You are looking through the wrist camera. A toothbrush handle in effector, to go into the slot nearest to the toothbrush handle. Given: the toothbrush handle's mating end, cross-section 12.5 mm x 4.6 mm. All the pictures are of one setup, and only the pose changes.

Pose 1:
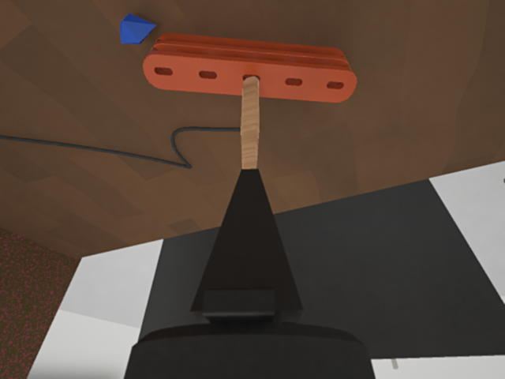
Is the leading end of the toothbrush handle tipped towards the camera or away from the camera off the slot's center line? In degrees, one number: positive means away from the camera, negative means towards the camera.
-7
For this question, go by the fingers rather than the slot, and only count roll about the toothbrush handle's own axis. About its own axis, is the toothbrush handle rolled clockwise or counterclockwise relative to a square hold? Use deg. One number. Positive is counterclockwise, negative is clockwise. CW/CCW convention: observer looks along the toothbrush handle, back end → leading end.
+14
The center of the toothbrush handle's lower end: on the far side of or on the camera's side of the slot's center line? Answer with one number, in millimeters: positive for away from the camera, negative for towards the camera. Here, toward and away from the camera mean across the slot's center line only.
-0.1
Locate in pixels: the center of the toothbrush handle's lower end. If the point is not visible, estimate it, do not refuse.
(250, 78)
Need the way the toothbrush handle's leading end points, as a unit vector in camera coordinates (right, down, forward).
[0.00, -0.85, 0.52]

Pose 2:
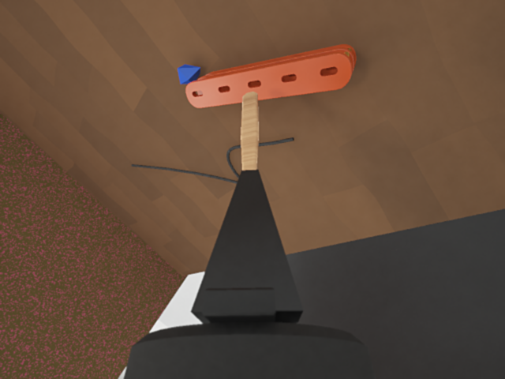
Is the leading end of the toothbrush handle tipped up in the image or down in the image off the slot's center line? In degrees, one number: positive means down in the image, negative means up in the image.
-11
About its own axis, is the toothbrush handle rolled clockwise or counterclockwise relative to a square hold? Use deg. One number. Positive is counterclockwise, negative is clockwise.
+12
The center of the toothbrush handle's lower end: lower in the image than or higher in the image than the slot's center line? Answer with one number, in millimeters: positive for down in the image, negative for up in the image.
-2.4
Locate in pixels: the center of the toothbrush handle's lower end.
(250, 93)
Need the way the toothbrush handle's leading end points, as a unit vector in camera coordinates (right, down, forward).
[0.00, -0.78, 0.63]

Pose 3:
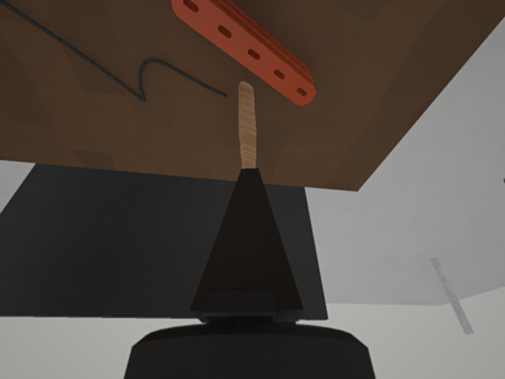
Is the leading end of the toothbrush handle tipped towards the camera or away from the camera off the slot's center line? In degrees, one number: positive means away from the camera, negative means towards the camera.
-3
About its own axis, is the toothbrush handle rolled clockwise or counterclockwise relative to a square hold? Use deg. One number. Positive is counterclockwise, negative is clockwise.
-31
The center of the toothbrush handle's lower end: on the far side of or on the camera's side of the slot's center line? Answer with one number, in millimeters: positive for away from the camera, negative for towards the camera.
-7.1
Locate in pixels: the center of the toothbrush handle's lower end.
(245, 84)
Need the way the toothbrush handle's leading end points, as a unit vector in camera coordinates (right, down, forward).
[-0.04, -0.83, 0.56]

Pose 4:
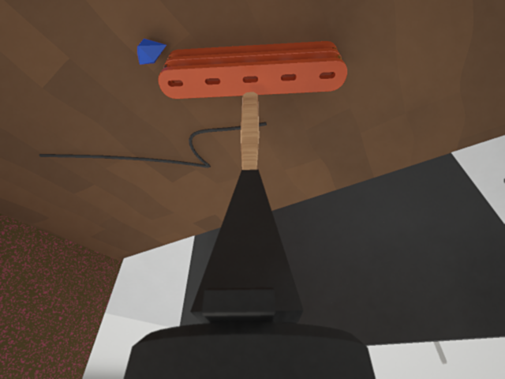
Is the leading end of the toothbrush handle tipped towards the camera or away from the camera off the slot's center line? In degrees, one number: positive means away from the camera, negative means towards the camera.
0
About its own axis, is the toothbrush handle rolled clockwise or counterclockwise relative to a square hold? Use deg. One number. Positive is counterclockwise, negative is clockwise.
0
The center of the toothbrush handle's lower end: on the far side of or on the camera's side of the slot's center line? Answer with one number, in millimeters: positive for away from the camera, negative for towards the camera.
0.0
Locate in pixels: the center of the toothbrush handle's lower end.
(250, 93)
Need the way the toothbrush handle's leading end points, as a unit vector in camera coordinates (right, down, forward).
[0.00, -0.78, 0.63]

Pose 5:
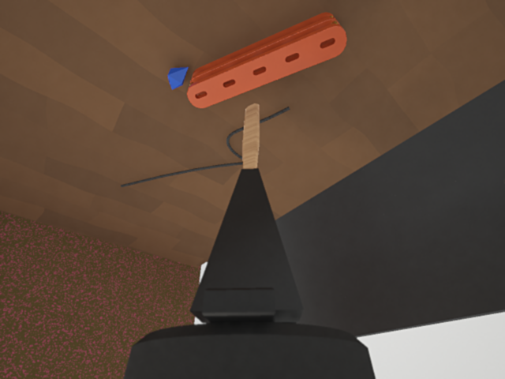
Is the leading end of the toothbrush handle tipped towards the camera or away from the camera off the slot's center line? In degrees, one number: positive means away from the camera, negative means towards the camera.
+5
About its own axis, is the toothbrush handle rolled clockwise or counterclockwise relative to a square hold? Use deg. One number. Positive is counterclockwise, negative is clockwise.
+22
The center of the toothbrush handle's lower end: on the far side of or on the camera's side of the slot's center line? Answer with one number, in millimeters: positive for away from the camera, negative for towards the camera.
+3.0
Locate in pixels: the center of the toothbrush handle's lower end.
(252, 106)
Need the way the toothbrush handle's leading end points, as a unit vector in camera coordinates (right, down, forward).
[0.02, -0.71, 0.71]

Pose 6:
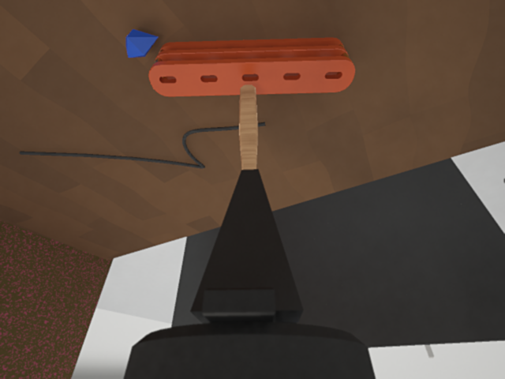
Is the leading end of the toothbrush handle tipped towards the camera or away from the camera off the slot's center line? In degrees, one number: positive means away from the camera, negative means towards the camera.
-2
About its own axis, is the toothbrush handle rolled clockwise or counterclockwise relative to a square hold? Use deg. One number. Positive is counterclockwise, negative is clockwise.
0
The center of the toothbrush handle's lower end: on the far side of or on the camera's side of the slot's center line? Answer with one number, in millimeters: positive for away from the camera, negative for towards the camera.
+3.1
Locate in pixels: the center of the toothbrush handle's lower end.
(247, 86)
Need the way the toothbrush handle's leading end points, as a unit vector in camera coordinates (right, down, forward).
[-0.02, -0.81, 0.58]

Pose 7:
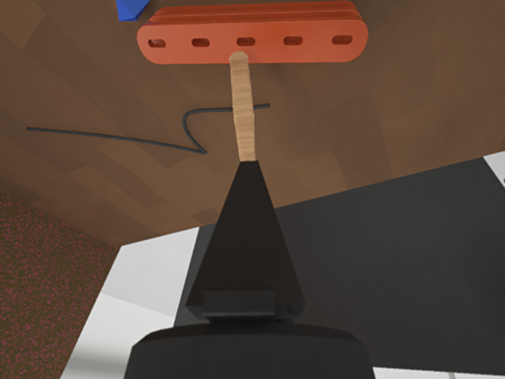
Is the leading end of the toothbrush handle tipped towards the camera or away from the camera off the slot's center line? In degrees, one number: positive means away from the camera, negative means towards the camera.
-12
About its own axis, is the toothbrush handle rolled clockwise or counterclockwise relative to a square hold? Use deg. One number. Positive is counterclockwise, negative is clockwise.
+2
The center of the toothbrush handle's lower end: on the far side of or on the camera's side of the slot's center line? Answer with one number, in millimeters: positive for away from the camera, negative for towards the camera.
+4.9
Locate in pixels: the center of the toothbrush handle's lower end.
(238, 53)
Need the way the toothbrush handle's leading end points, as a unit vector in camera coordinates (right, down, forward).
[-0.08, -0.92, 0.39]

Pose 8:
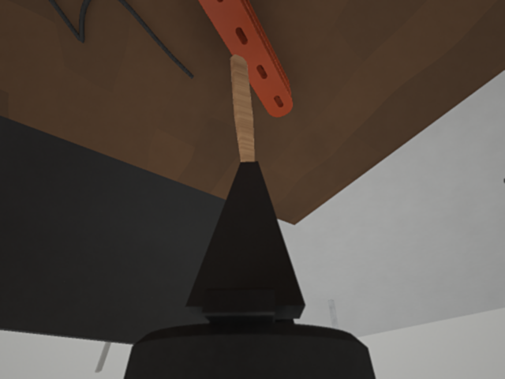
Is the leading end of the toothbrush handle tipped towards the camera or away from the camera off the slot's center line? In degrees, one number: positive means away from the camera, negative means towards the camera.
-15
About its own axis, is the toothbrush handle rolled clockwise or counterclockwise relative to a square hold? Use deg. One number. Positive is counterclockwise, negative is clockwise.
-30
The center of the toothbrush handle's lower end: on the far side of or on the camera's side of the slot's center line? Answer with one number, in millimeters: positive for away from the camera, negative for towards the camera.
+1.6
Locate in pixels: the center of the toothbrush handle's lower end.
(238, 57)
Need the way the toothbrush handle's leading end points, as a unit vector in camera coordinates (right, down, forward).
[-0.09, -0.91, 0.41]
